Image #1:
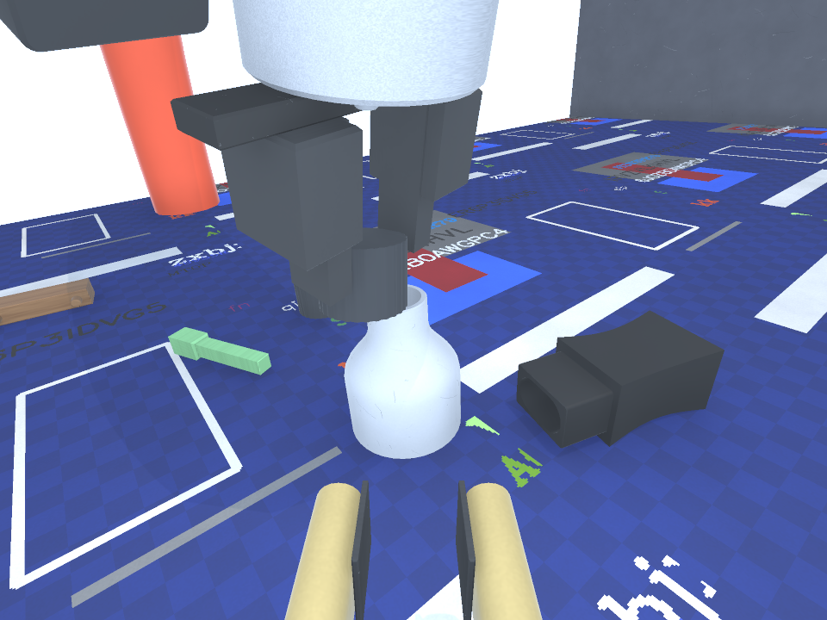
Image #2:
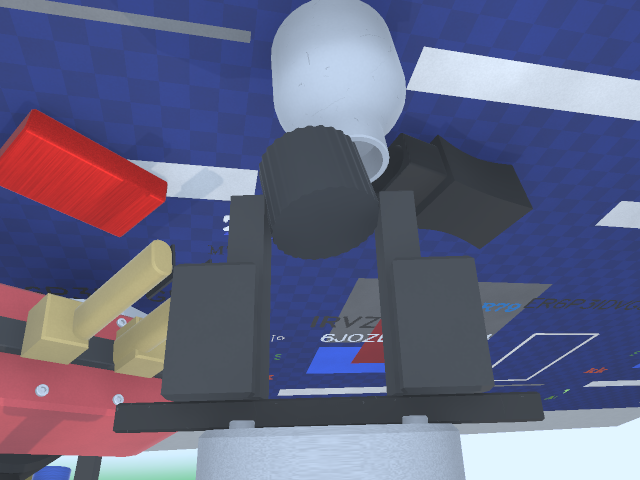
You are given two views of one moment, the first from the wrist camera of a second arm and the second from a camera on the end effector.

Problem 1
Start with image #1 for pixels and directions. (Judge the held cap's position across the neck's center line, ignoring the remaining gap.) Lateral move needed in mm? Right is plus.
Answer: 11 mm
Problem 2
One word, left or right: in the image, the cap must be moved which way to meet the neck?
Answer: right
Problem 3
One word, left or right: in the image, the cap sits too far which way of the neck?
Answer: left
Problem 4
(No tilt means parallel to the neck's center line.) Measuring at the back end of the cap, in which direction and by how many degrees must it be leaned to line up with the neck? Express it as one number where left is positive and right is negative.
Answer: +4°
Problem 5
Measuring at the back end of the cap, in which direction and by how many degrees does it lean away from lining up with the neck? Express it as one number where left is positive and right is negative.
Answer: -4°
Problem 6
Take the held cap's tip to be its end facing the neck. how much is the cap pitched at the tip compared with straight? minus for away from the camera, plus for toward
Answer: +6°
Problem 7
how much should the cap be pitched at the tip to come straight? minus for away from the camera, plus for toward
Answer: -6°
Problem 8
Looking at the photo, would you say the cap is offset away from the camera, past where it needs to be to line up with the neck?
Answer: No
